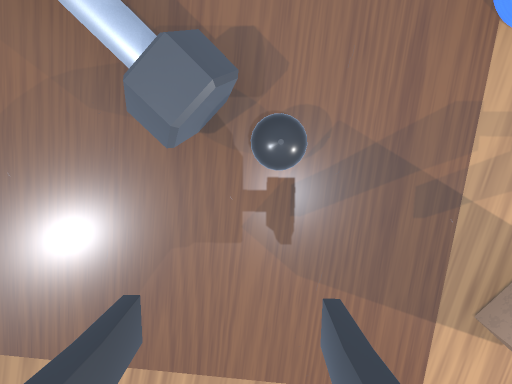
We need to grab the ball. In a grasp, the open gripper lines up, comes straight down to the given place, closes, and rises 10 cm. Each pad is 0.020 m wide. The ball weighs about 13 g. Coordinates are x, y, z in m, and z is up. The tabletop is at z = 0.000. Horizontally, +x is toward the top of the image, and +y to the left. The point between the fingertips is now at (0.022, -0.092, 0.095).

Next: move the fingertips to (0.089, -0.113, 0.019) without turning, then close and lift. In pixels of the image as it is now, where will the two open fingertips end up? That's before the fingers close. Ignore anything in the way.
(218, 148) and (335, 149)

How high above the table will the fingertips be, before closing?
0.019 m

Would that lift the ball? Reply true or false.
true
